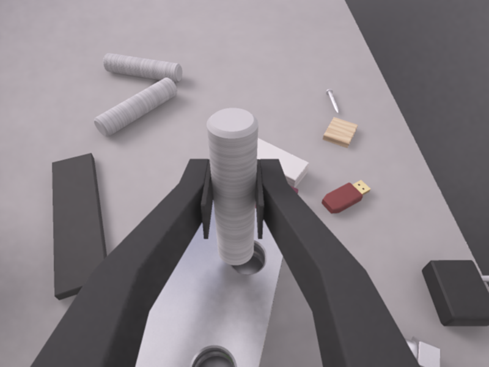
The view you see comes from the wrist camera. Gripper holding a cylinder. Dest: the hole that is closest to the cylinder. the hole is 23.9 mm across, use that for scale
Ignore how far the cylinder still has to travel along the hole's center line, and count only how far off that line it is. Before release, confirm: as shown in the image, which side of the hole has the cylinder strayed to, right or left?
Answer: Left
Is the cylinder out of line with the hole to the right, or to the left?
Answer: left
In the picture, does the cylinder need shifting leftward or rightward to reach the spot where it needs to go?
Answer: It needs shifting rightward.
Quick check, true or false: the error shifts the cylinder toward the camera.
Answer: True
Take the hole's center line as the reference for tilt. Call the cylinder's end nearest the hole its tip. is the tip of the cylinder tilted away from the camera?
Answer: no
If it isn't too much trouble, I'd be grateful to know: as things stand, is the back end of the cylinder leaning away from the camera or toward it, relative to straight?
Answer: Away
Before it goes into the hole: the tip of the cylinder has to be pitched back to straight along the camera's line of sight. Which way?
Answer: Away from the lens
